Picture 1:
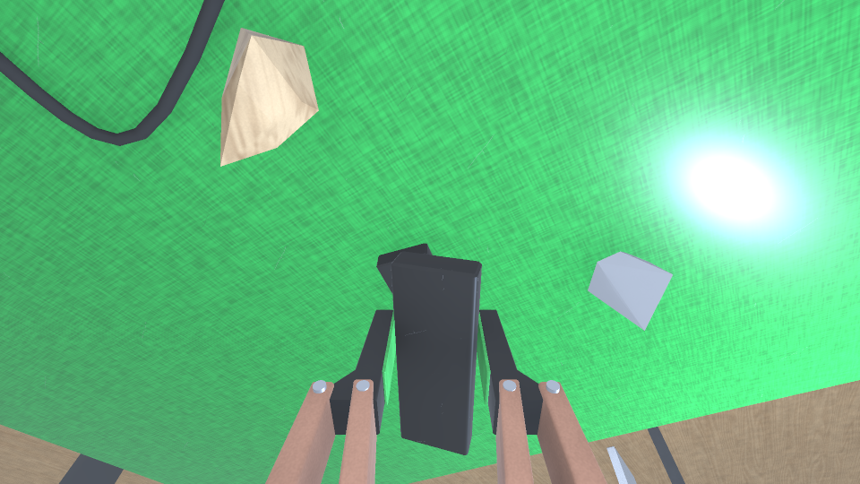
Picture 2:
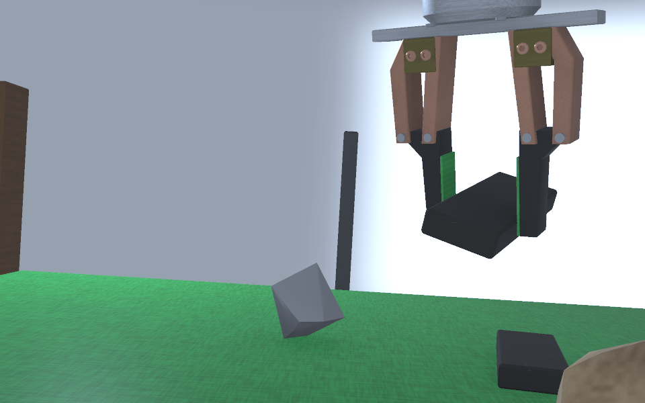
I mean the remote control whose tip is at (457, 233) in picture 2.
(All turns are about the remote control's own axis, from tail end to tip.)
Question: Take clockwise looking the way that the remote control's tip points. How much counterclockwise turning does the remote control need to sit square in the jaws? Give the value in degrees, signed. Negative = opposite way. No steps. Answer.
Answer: -16

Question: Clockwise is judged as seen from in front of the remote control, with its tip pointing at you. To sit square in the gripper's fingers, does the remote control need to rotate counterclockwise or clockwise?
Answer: counterclockwise

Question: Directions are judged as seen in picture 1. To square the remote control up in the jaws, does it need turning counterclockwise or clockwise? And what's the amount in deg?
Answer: 16 degrees counterclockwise

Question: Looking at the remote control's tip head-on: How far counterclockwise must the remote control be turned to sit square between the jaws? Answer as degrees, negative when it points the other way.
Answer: +16
